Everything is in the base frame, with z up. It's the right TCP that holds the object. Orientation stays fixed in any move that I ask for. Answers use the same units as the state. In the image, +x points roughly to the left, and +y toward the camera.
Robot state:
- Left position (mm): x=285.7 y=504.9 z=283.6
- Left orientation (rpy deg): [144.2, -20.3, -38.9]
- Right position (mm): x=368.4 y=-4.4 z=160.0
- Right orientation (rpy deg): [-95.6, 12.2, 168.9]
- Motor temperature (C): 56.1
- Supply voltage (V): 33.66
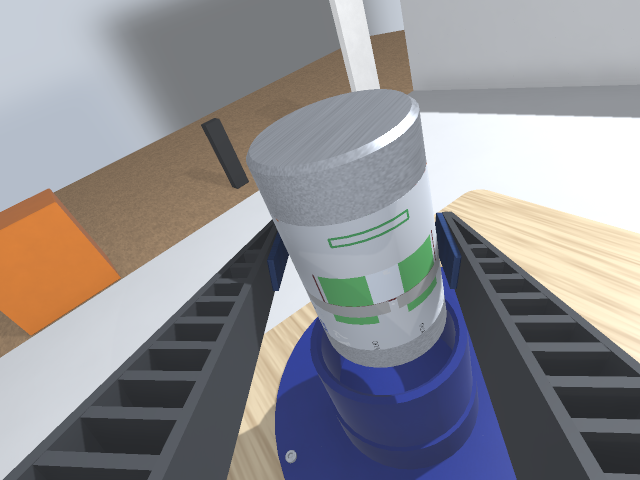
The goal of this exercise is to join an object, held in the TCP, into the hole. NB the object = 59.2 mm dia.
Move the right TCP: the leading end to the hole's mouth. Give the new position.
x=370.5 y=-5.2 z=149.3
